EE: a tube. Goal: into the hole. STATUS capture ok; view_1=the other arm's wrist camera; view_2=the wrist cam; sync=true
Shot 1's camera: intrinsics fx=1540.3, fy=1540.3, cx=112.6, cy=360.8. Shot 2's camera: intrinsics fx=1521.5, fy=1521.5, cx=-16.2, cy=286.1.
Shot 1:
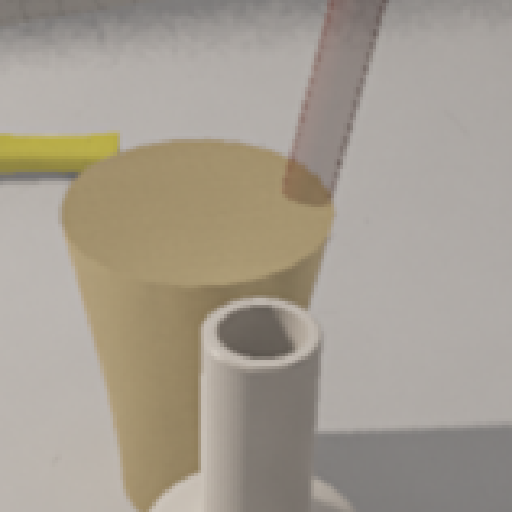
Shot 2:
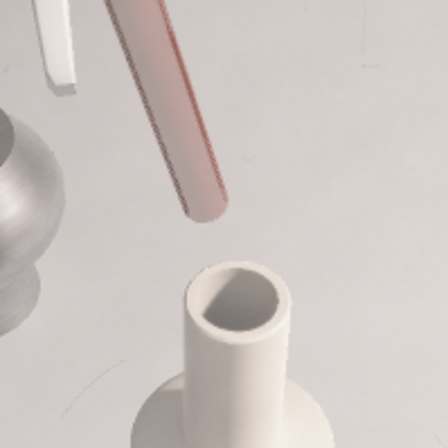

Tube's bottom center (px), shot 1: (306, 195)
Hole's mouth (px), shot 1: (262, 331)
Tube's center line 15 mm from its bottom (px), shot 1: (339, 70)
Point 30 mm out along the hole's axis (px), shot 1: (269, 113)
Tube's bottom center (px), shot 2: (205, 203)
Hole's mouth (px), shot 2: (237, 299)
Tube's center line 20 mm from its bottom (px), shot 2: (173, 113)
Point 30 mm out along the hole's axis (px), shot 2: (243, 146)
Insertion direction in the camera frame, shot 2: [0.10, 0.63, 0.77]
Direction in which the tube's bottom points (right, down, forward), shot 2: [0.31, 0.48, 0.82]
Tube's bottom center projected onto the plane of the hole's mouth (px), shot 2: (204, 298)
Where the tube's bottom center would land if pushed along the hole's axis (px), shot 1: (299, 333)
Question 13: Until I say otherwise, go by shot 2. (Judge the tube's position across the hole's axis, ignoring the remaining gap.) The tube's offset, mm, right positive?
-4.5 mm
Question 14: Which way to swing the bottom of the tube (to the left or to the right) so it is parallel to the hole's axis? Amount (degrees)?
10.9° left
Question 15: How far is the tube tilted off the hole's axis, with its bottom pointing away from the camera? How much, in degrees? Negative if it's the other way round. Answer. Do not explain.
+10.2
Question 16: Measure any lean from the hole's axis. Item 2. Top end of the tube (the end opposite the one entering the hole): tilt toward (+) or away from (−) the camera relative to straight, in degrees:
10.2°
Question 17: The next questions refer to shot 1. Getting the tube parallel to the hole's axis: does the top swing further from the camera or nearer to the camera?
Nearer
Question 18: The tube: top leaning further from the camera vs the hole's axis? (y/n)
Yes
